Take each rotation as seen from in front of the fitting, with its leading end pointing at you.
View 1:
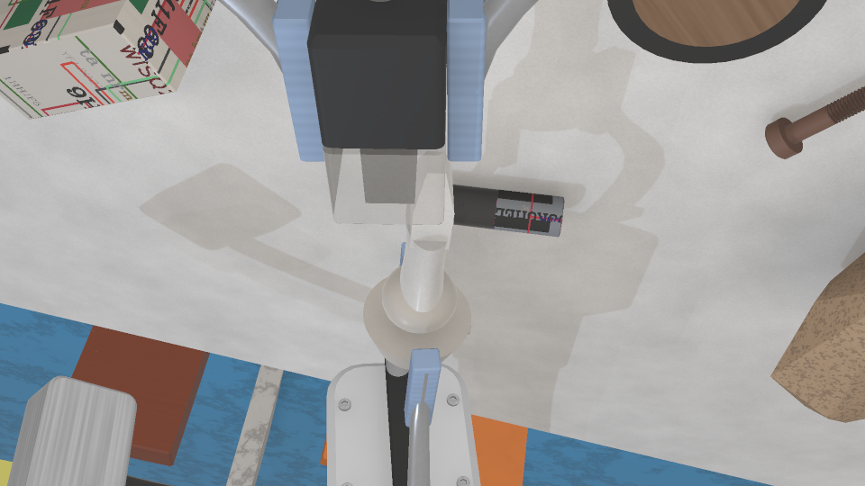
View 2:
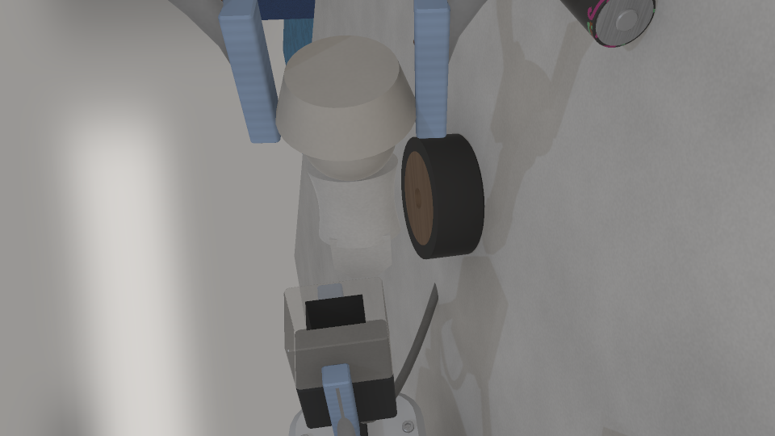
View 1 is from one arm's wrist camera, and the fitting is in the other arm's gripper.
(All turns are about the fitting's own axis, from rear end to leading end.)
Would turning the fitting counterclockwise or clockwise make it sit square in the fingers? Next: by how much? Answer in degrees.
Counterclockwise, 4°
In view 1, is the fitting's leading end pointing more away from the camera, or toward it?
Toward
